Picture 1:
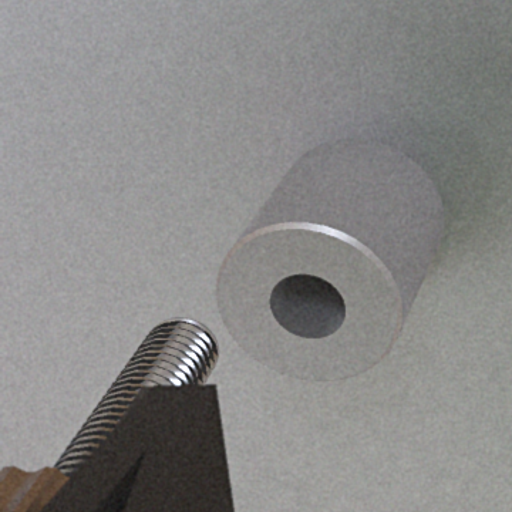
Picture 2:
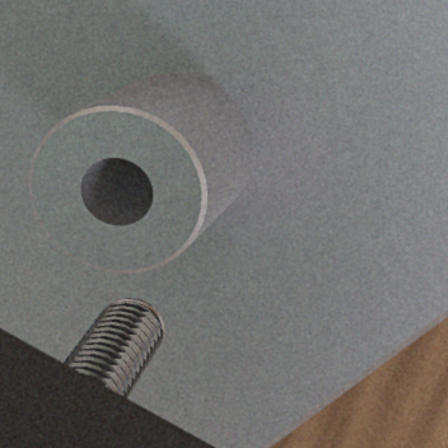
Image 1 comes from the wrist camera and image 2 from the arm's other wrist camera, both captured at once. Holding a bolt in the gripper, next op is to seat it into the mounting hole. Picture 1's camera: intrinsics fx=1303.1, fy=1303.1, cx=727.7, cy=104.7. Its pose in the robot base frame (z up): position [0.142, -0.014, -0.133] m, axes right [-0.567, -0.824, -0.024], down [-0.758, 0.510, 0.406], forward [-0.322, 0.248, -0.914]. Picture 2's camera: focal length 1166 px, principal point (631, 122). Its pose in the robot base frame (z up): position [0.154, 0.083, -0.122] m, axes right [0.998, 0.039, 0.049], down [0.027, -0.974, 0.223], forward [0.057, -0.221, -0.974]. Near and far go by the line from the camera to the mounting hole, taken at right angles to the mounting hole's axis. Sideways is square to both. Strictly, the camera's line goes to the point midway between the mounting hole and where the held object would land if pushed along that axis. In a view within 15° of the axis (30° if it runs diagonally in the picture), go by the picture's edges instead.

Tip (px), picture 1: (183, 347)
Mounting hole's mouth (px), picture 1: (307, 306)
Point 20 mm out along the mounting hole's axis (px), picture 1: (217, 461)
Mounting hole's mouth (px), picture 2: (117, 191)
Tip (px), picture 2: (133, 325)
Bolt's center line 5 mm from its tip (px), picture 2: (109, 360)
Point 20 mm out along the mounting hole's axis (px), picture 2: (14, 268)
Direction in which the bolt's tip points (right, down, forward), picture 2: [-0.06, -0.33, 0.94]
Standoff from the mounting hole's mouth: 20 mm
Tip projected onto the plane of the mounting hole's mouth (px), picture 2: (211, 241)
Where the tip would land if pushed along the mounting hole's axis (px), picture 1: (281, 209)
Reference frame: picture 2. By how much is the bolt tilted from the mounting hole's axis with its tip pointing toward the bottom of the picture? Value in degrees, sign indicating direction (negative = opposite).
-7
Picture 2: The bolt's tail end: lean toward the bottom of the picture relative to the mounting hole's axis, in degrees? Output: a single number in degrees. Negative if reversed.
7
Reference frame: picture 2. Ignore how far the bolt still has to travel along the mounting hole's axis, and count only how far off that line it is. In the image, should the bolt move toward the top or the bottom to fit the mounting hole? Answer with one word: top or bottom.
top
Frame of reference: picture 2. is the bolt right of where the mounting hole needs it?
yes
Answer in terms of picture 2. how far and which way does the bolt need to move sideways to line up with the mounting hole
8 mm left
